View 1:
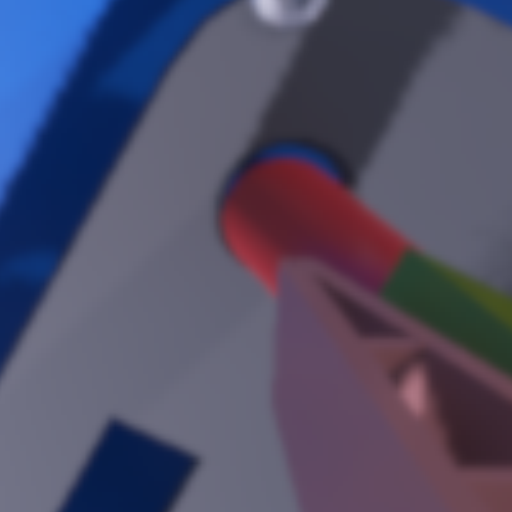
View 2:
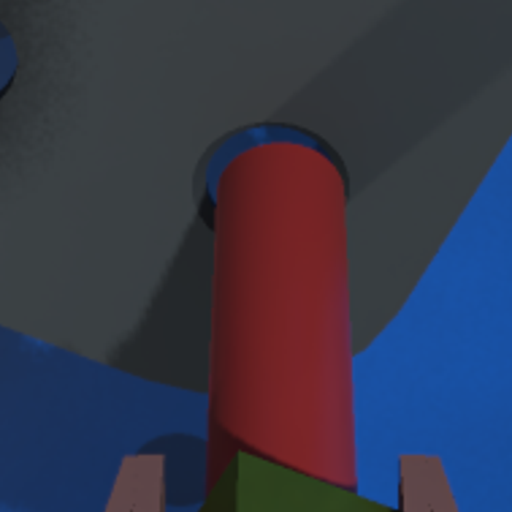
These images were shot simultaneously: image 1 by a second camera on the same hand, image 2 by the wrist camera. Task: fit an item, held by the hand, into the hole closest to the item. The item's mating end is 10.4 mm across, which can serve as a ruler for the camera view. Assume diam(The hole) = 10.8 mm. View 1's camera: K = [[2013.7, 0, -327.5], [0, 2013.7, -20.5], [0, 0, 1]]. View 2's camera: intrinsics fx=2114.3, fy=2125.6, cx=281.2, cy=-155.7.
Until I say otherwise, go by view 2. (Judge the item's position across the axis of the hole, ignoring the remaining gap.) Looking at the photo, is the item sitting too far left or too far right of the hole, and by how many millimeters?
Too far right, 0.8 mm
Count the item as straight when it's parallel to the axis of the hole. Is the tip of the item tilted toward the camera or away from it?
toward
